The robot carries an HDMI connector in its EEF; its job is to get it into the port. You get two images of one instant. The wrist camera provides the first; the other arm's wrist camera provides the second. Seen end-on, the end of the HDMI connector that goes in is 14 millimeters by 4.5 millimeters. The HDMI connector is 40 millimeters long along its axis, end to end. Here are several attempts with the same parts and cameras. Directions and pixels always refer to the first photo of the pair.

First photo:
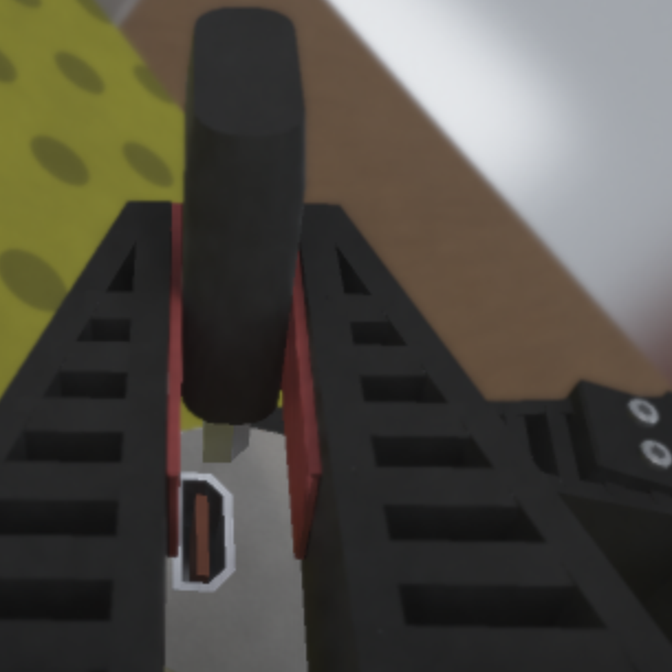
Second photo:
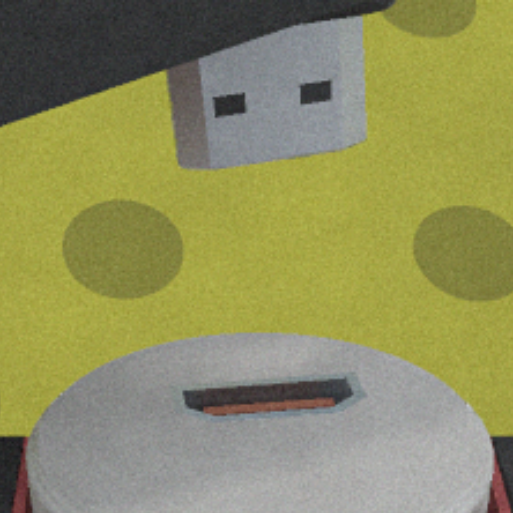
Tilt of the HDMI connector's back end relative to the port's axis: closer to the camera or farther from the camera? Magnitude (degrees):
6° closer
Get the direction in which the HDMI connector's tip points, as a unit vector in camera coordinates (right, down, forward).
[0.00, 0.68, 0.73]

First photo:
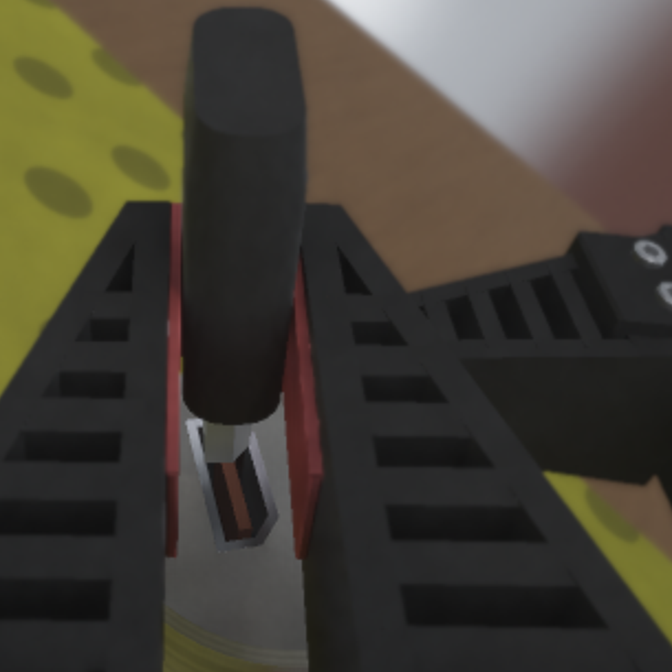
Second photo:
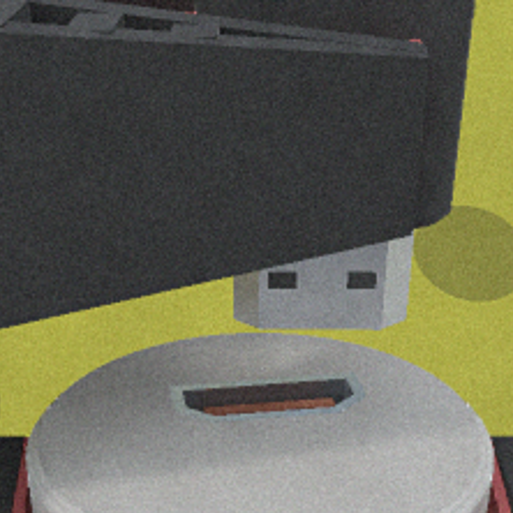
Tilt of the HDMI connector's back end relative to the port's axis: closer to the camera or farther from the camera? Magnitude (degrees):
0°
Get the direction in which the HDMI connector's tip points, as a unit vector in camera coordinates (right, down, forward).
[0.00, 0.68, 0.73]

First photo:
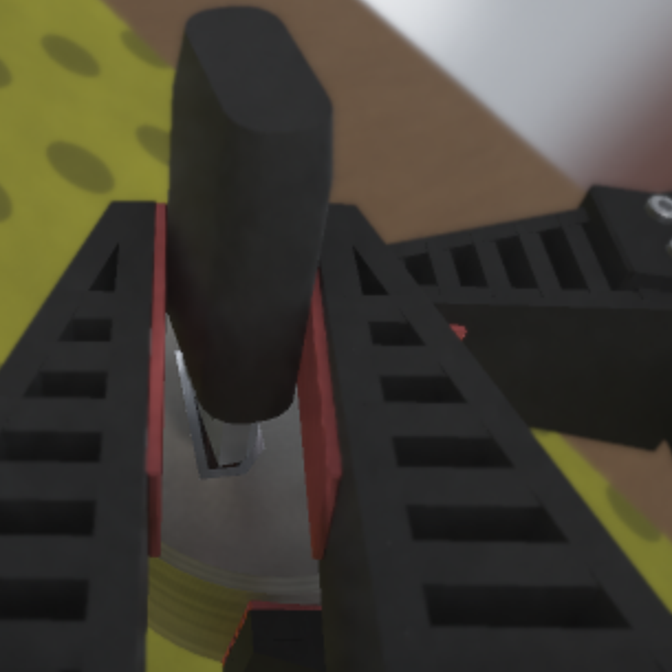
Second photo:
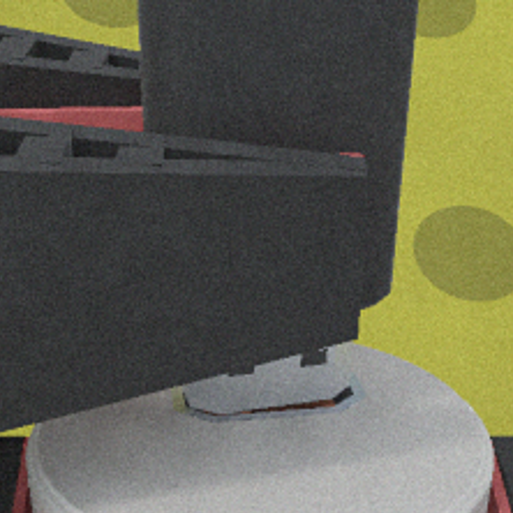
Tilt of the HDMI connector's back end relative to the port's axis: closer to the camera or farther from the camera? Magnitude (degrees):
0°
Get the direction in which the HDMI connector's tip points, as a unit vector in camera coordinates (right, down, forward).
[-0.03, 0.69, 0.72]
